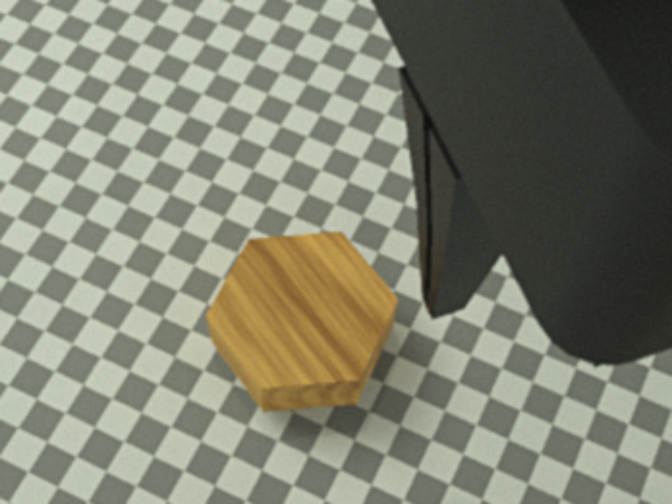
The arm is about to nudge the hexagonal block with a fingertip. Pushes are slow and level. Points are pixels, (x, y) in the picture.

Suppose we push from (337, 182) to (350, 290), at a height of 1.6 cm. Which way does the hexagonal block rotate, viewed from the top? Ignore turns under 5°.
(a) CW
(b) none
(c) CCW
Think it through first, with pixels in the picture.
In the picture, it goes mostly down.
The center of mass is at (302, 321).
The push's line passes right of the center of mass.
Pushing down, right of the center of mass, turns it clockwise.
Answer: a
